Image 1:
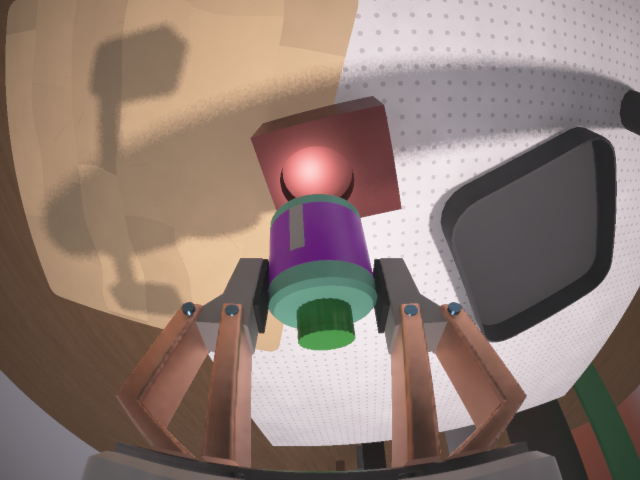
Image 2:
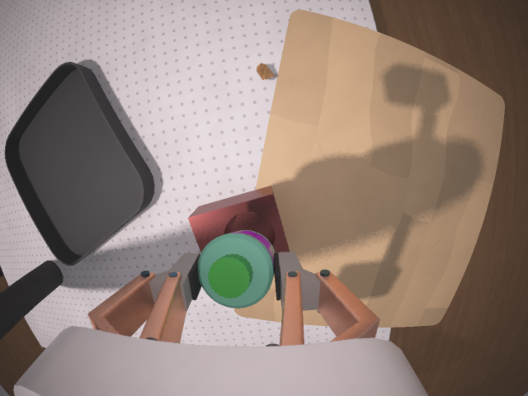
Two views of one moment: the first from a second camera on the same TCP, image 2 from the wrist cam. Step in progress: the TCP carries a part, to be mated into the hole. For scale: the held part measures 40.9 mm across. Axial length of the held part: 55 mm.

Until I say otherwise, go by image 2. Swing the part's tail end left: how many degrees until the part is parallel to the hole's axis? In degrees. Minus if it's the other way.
-8
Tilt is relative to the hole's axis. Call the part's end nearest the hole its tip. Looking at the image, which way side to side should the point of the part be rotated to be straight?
Left
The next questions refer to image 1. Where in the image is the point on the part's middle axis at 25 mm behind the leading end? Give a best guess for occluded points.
[320, 270]
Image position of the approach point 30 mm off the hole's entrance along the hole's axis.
[316, 205]
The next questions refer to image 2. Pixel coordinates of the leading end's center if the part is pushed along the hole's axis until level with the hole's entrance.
[249, 235]
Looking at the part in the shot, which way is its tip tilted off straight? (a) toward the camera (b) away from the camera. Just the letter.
b
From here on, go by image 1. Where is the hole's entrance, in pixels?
[317, 181]
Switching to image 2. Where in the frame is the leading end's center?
[246, 259]
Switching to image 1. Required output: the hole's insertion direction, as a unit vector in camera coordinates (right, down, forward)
[0.00, -0.54, 0.84]
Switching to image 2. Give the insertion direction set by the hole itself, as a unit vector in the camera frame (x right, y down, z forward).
[-0.01, -0.21, 0.98]
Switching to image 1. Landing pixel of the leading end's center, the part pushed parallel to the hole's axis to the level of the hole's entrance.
[316, 183]
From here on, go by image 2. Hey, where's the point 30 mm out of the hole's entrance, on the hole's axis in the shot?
[247, 250]
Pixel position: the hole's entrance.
[249, 236]
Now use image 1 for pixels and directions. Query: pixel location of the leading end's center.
[315, 224]
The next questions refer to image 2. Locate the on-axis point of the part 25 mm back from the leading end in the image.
[239, 266]
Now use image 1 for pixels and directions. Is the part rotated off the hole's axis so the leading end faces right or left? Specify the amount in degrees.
5 degrees left
